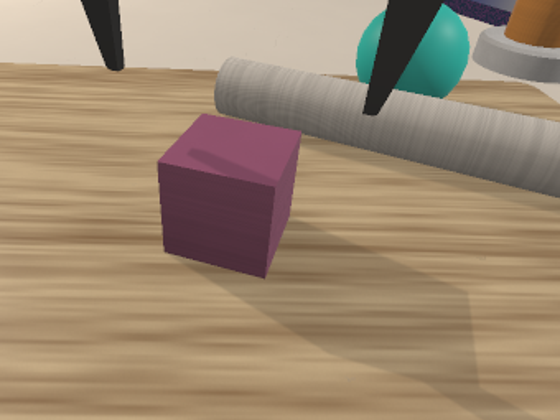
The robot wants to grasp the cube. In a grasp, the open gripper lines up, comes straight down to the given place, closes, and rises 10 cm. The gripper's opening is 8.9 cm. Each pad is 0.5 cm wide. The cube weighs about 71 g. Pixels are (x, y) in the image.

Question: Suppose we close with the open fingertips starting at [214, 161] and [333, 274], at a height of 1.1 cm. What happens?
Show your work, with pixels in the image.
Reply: Way in: clear.
The fingers overlap it by 3.2 cm from their tips.
They meet a corner or a slope.
That's too steep for friction to hold.
Answer: It slips out as the fingers close.
